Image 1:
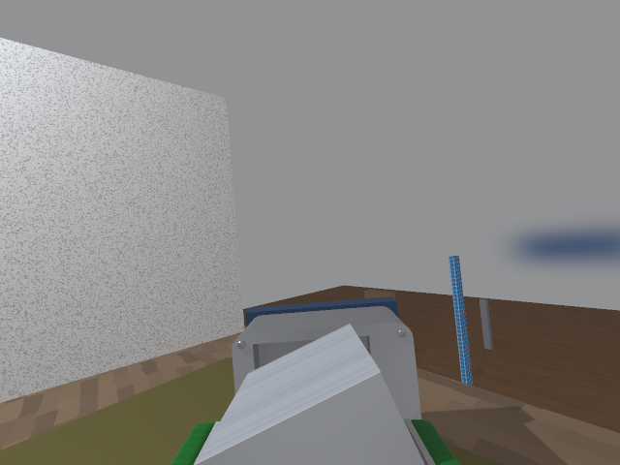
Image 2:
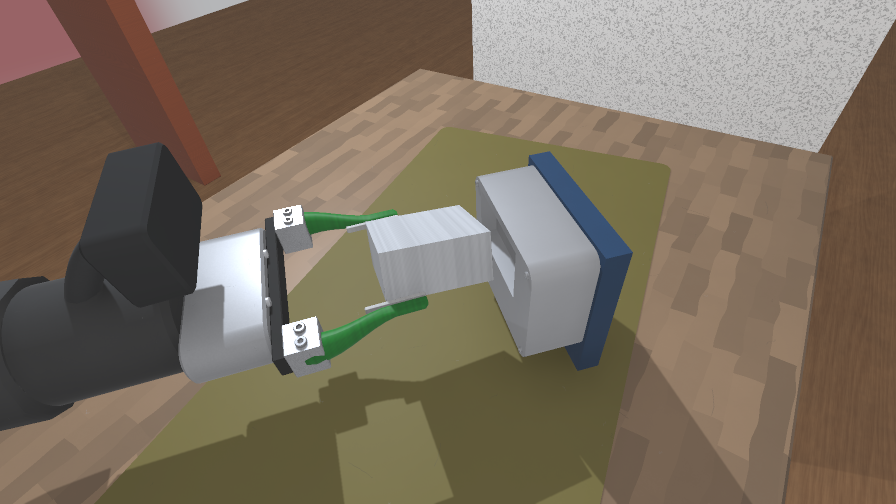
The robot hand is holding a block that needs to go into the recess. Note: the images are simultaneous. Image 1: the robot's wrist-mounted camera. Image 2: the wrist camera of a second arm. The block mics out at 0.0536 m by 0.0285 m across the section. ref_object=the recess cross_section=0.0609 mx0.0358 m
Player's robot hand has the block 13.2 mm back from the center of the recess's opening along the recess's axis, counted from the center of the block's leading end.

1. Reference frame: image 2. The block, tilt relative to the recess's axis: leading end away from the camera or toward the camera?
Away
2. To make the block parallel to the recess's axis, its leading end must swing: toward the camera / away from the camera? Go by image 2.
Toward
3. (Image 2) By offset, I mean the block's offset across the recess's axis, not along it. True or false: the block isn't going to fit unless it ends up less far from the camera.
False
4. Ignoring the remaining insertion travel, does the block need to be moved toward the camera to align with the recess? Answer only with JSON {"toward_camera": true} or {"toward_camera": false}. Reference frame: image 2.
{"toward_camera": false}
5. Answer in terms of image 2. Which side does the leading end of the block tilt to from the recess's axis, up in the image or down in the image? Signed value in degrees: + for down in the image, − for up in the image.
1.1
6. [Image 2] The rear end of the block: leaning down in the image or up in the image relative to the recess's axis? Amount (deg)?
Up, 1.1°
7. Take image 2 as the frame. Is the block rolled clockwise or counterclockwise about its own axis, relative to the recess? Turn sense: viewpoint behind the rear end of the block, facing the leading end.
Counterclockwise
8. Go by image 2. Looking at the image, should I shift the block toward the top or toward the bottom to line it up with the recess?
Shift it toward the bottom of the image.
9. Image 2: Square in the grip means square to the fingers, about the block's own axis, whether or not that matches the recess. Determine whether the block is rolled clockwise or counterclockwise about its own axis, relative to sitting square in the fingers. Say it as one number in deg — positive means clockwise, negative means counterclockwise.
-24.5
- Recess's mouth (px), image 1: (313, 374)
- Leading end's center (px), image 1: (312, 376)
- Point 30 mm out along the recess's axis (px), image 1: (310, 410)
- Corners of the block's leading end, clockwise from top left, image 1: (247, 373), (349, 323), (376, 379), (272, 432)
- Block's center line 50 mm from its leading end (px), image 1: (312, 446)
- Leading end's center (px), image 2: (475, 239)
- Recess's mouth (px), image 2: (496, 241)
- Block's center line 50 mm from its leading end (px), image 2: (391, 256)
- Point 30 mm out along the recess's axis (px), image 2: (448, 252)
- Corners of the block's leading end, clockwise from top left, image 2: (459, 204), (490, 231), (493, 280), (463, 246)
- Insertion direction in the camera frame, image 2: [0.97, -0.22, 0.14]
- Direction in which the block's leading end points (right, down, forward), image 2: [0.95, -0.20, 0.23]
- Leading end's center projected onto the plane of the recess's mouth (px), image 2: (496, 235)
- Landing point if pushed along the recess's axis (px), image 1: (313, 364)
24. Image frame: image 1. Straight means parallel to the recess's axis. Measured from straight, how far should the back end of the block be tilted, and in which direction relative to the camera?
4.8°, away from the camera
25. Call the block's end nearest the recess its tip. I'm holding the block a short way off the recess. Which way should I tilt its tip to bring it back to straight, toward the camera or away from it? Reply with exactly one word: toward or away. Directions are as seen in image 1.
toward
